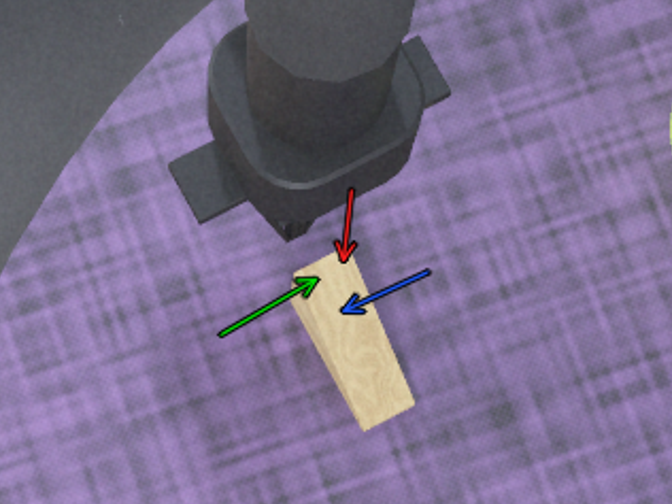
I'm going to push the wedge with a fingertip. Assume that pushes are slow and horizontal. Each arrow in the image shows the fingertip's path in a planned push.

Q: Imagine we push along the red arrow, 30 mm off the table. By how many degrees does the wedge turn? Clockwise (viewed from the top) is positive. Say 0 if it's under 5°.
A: 0
